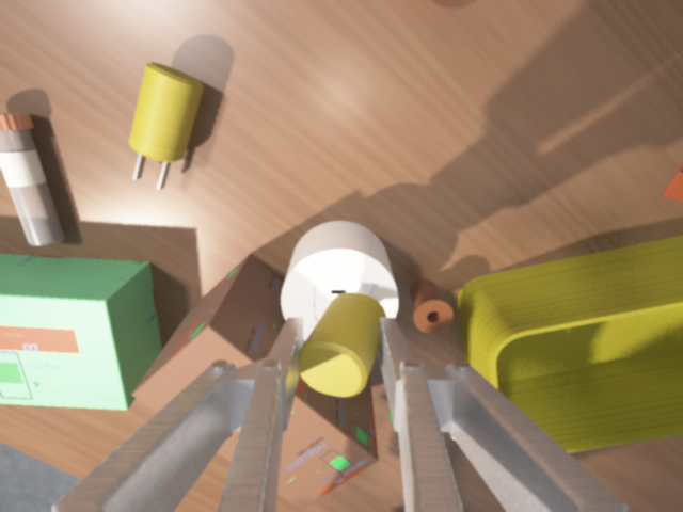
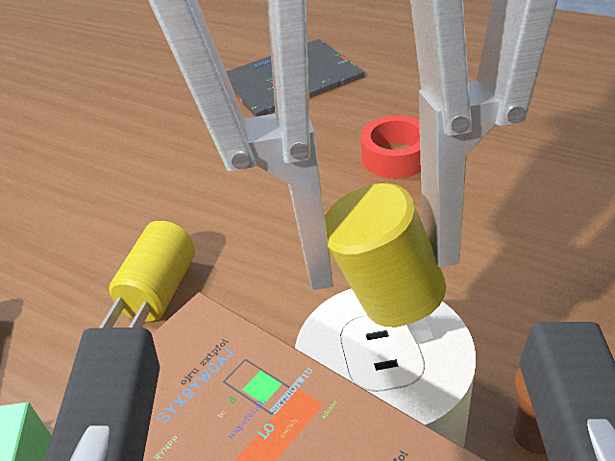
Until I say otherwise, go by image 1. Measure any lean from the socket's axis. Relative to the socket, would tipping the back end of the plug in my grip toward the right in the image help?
Yes
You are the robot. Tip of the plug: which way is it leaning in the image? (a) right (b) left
a
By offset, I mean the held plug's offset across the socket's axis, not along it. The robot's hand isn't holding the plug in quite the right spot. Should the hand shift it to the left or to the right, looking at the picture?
It should shift it to the left.
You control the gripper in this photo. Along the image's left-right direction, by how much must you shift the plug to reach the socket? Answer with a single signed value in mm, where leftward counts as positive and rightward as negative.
+15.0 mm
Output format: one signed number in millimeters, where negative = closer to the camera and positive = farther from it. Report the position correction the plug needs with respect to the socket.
4.6
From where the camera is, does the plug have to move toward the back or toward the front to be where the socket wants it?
back
